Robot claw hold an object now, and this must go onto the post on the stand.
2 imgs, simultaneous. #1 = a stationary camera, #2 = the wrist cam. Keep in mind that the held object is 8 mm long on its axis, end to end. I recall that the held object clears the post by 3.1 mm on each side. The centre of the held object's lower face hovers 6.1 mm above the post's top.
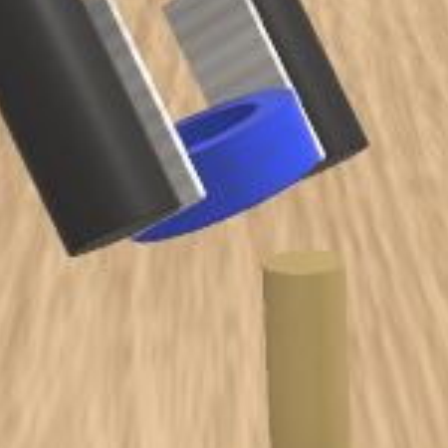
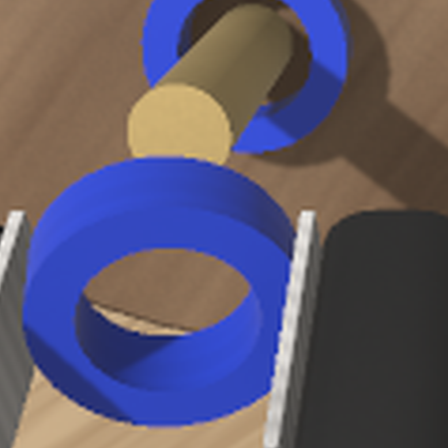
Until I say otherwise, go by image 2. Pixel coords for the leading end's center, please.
[167, 267]

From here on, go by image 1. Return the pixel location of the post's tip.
[303, 261]

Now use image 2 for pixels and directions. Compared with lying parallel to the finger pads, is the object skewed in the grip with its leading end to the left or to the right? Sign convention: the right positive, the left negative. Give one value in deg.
-13

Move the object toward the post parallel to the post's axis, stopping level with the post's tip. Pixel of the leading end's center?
[179, 247]

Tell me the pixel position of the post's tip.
[179, 135]

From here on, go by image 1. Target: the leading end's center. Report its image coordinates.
[224, 196]

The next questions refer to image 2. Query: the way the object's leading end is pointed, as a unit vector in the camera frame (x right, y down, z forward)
[-0.22, -0.60, 0.77]

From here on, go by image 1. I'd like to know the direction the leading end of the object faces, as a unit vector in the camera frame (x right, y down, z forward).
[0.38, 0.89, 0.25]

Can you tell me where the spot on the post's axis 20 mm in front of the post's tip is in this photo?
[296, 85]

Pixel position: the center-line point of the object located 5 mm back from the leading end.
[206, 156]

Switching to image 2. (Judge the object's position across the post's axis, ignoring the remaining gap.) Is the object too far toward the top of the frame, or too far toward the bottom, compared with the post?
Too far toward the bottom

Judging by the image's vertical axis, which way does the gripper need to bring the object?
Up

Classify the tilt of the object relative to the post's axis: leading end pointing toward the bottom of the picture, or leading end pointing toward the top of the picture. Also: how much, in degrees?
up, 19 degrees

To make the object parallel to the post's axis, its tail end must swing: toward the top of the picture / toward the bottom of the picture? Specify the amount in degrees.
up, 19 degrees

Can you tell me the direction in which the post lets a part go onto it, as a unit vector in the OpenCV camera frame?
[-0.06, -0.32, 0.95]

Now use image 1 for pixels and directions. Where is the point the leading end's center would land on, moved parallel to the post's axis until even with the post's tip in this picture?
[227, 248]

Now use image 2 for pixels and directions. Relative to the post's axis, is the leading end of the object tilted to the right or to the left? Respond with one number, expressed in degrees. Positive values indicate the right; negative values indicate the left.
-9

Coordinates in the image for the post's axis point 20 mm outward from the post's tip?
[134, 190]

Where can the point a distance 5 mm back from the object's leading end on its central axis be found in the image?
[168, 300]
